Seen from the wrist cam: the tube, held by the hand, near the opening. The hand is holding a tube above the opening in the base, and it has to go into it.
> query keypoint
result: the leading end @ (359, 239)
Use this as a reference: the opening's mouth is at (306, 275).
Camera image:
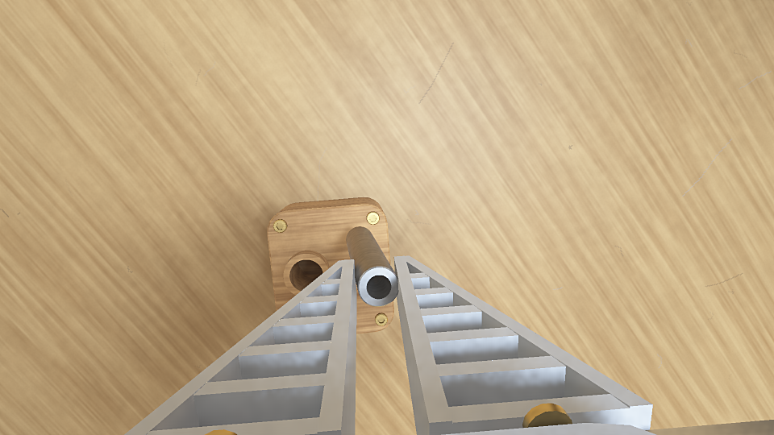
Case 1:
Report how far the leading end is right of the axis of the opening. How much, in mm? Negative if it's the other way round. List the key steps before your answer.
Leading end at (359, 239), opening at (306, 275)
Gap along the axis ≈ 7.1 mm
Pushed straight in, it lands at (359, 236)
Its miss has a component of 53.6 px right
Scale that way ≈ 2.7 px/mm
Offset = 53.6 / 2.7 = 19.9 mm
Answer: 19.9

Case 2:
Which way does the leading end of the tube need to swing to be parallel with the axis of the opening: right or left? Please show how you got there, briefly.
Leading end at (359, 239)
50 mm back along its center line: (374, 276)
If it were straight, that would be at (361, 278)
The difference has a component of 12.7 px right
At about 4.01 px/mm, that's 12.7 / 4.01 = 3.2 mm
Its rear end leans asin(3.2 / 50) = 4° that way, so its leading end points left
Answer: Right

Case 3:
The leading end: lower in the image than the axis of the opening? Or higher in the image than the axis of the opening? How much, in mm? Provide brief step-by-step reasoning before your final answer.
Leading end at (359, 239), opening at (306, 275)
Gap along the axis ≈ 7.1 mm
Pushed straight in, it lands at (359, 236)
Its miss has a component of 38.9 px up in the image
Scale that way ≈ 2.62 px/mm
Offset = 38.9 / 2.62 = 14.8 mm
Answer: 14.8 mm higher
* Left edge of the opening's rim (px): (289, 276)
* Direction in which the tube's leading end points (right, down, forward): [-0.13, -0.14, 0.98]
